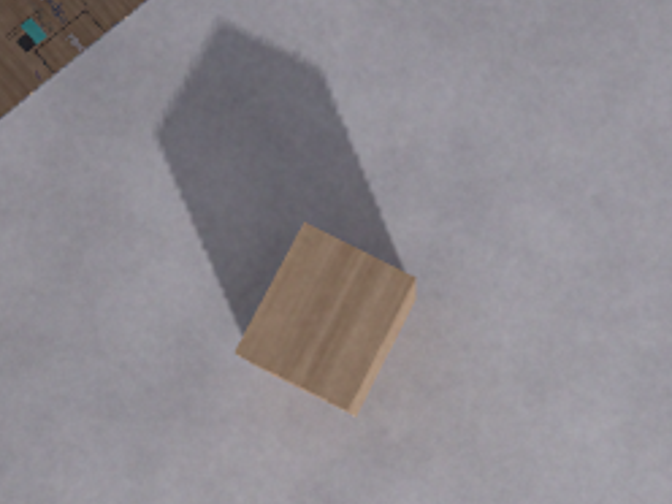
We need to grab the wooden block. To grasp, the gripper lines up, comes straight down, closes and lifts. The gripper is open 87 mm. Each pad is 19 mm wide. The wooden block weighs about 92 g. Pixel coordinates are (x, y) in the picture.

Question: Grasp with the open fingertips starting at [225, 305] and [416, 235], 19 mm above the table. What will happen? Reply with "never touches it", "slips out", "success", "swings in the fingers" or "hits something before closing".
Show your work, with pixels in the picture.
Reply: Way in: clear.
The fingers overlap it by 33 mm from their tips.
They meet a corner or a slope.
That's too steep for friction to hold.
Answer: slips out
